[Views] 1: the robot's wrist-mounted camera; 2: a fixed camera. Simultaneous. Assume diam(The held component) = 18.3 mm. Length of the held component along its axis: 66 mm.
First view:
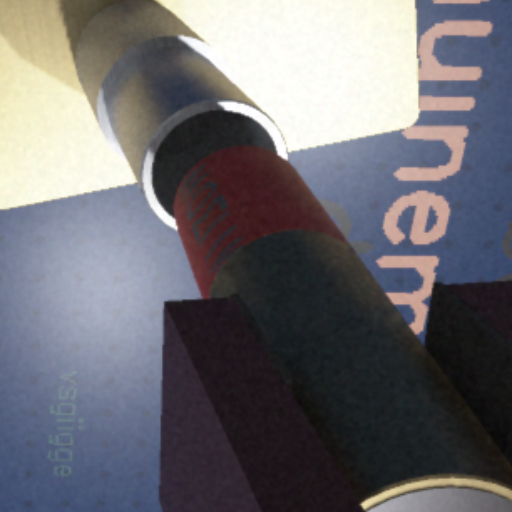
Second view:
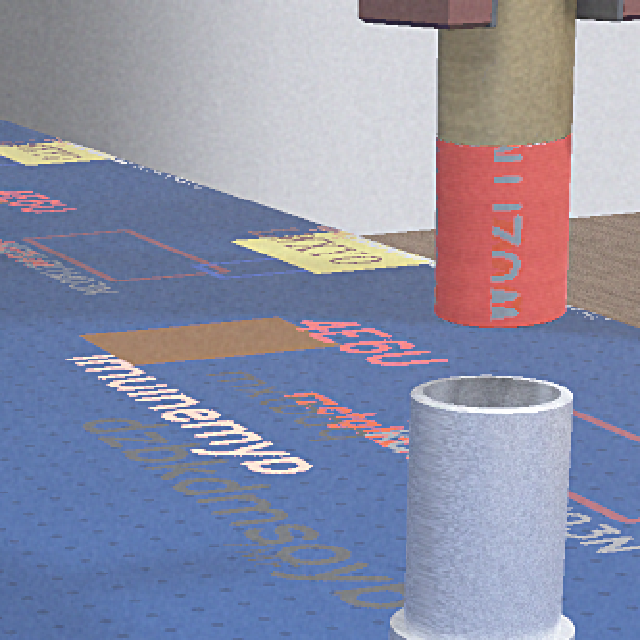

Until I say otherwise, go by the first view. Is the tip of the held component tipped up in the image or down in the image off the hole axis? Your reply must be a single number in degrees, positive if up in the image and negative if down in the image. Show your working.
Tip at [238, 204]
50 mm back along its center line: [362, 439]
If it were straight, that would be at [393, 420]
The difference has a component of 20.7 px down in the image
At about 9.39 px/mm, that's 20.7 / 9.39 = 2.2 mm
Its rear end leans asin(2.2 / 50) = 3° that way, so its tip points up in the image
So: 3
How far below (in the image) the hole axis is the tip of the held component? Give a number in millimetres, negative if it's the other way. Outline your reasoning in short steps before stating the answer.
Tip at [238, 204], hole at [215, 171]
Gap along the axis ≈ 11.7 mm
Pushed straight in, it lands at [217, 175]
Its miss has a component of 4.4 px down in the image
Scale that way ≈ 6.12 px/mm
Offset = 4.4 / 6.12 = 0.7 mm
So: 0.7
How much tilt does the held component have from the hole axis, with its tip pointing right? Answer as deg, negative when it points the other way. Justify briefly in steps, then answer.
Tip at [238, 204]
50 mm back along its center line: [362, 439]
If it were straight, that would be at [393, 420]
The difference has a component of 26.5 px left
At about 11.07 px/mm, that's 26.5 / 11.07 = 2.4 mm
Its rear end leans asin(2.4 / 50) = 3° that way, so its tip points right
So: 3
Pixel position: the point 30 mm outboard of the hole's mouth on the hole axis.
[277, 257]
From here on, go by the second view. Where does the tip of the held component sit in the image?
[499, 313]
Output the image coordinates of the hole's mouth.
[491, 392]
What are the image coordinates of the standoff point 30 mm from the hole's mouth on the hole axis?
[500, 184]
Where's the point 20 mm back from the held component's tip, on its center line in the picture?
[503, 174]
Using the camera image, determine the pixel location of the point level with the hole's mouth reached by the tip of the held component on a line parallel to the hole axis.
[496, 392]
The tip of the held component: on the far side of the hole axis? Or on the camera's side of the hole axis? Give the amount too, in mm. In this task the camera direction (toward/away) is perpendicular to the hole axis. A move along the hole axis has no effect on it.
Camera's side, 0.4 mm
